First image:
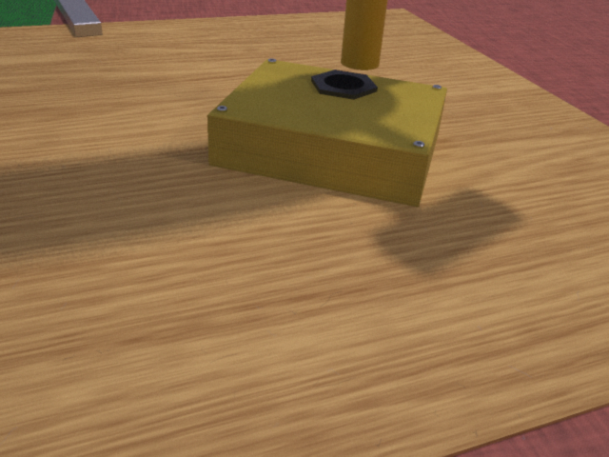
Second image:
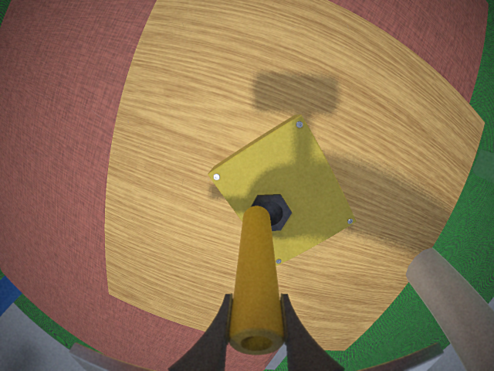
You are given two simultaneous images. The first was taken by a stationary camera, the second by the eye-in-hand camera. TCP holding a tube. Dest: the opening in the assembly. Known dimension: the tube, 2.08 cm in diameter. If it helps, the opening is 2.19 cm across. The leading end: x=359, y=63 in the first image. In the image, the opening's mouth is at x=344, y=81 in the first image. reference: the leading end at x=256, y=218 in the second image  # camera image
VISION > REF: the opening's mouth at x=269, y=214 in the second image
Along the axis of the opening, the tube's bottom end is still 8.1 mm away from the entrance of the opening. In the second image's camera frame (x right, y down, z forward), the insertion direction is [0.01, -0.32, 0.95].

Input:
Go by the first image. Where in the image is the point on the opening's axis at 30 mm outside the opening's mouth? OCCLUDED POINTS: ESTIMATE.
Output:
x=349, y=25
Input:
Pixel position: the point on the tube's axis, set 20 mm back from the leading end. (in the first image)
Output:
x=364, y=25
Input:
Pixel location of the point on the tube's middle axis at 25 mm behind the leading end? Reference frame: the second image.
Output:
x=256, y=235
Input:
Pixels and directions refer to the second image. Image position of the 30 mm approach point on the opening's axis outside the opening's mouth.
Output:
x=271, y=232
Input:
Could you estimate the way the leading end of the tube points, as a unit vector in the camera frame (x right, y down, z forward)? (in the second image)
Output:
[0.01, -0.32, 0.95]
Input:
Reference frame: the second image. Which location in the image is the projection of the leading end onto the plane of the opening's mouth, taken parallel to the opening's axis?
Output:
x=256, y=213
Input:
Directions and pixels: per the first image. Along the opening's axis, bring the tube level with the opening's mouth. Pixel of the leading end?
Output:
x=358, y=77
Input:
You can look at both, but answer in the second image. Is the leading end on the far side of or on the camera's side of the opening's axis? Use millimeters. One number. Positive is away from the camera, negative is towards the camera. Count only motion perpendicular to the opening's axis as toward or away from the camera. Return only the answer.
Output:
-1.0
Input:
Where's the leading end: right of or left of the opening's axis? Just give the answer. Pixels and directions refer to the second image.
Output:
left
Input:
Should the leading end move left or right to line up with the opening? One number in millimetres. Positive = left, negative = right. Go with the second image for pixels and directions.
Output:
-10.5
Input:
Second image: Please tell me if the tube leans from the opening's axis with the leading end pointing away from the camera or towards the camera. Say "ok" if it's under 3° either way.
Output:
ok
